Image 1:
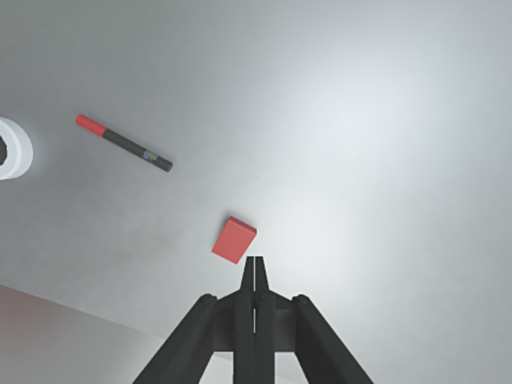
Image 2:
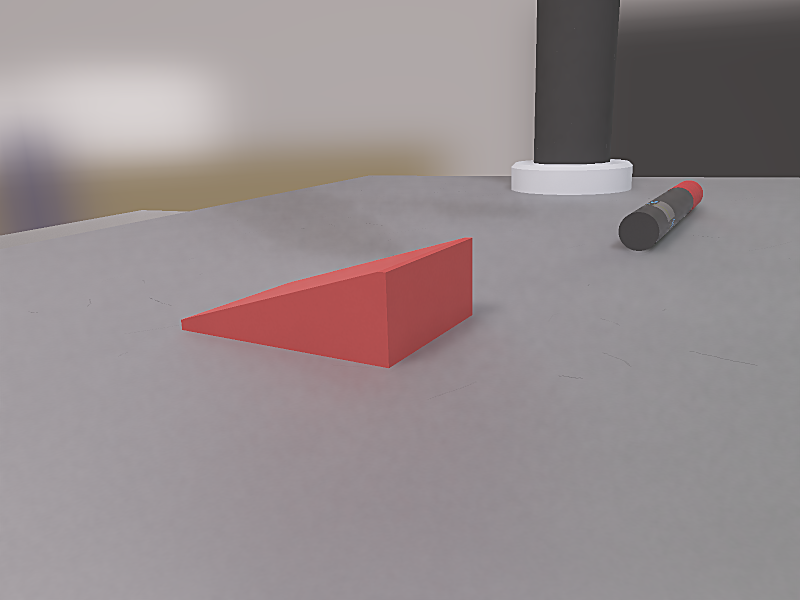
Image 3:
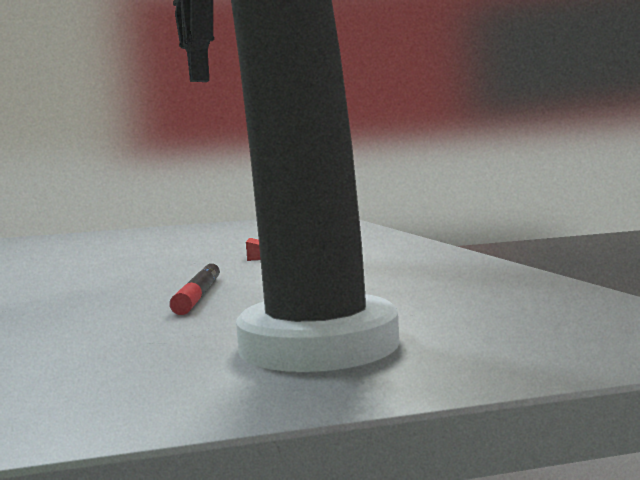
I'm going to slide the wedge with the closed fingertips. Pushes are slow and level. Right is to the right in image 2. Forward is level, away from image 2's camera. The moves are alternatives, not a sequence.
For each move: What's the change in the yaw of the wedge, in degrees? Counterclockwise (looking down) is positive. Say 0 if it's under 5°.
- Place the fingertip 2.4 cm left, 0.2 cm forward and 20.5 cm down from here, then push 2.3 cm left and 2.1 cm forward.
0
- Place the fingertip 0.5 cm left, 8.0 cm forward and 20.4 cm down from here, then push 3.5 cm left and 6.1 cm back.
-38
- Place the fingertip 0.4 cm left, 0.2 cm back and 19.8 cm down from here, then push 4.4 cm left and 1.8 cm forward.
-15
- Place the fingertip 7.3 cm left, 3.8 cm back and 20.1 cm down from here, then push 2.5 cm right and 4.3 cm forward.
14
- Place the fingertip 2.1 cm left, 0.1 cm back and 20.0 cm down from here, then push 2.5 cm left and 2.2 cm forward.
0
